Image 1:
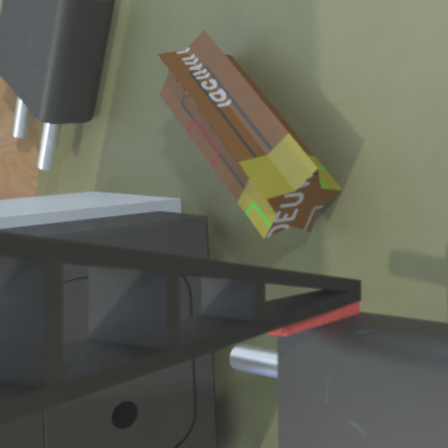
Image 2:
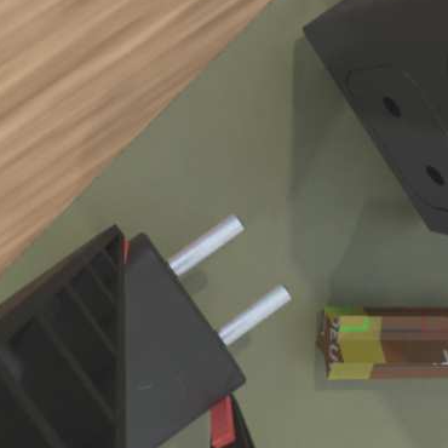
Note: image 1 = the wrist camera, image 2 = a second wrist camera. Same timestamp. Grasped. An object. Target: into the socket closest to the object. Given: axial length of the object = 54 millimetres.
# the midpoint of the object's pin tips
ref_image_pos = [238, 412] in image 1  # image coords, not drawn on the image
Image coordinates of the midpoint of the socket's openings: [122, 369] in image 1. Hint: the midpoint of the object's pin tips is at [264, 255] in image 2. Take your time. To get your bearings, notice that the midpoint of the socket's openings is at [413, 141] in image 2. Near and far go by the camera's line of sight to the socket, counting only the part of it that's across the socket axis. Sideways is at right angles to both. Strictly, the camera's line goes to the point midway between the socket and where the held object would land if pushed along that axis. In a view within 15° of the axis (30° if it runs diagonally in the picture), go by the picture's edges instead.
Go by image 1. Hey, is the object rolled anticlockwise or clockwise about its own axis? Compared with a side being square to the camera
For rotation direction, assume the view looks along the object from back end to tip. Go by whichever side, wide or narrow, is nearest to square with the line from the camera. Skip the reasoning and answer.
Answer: Anticlockwise
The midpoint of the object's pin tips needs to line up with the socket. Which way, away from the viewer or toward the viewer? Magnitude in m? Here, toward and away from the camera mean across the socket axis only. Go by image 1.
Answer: 0.0005 m away
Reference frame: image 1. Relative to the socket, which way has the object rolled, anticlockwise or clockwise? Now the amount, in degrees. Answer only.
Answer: 3° clockwise
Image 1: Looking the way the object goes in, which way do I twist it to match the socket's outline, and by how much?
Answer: Counterclockwise, 3°
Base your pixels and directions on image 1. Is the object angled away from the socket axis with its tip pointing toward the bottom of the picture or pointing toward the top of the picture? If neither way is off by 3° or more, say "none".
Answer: Down
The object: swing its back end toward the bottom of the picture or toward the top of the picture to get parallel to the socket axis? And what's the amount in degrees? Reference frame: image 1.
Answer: 4° down
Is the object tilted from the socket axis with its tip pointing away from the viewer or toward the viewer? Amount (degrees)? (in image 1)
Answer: 5° toward
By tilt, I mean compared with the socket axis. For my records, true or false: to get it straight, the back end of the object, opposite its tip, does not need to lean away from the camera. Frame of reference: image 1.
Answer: True
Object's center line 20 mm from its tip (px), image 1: [319, 431]
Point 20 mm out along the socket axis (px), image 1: [172, 386]
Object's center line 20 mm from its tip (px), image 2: [188, 309]
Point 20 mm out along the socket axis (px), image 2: [346, 192]
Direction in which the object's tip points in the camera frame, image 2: [0.82, -0.57, 0.08]
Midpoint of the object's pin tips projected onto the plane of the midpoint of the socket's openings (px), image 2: [414, 141]
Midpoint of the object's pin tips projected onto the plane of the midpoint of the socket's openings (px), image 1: [119, 369]
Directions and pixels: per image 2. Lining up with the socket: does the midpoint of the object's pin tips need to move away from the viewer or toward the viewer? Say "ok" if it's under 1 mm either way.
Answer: ok
